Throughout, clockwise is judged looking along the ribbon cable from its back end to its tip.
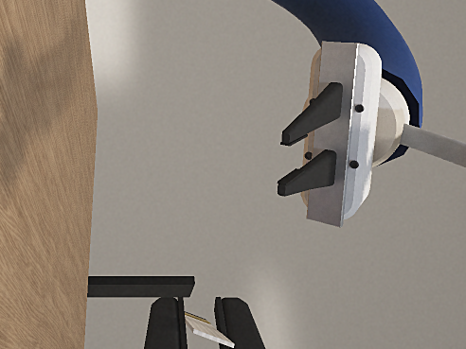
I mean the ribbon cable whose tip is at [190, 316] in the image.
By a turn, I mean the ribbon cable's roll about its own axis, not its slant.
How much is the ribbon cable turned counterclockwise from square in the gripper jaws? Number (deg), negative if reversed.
-19
